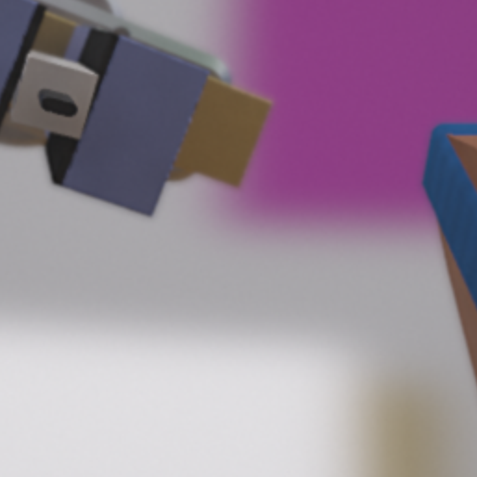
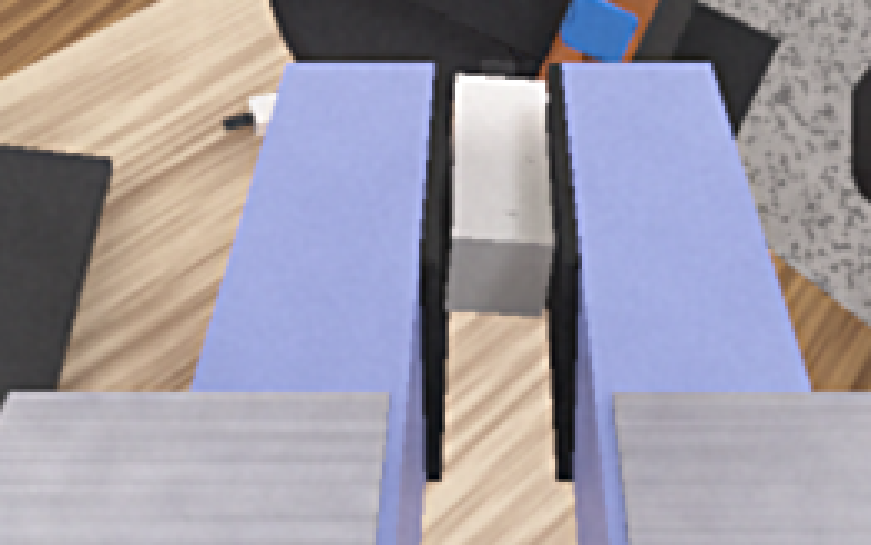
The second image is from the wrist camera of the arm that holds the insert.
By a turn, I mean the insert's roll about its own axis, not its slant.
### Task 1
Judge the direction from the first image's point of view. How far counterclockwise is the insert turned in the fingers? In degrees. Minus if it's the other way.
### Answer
5
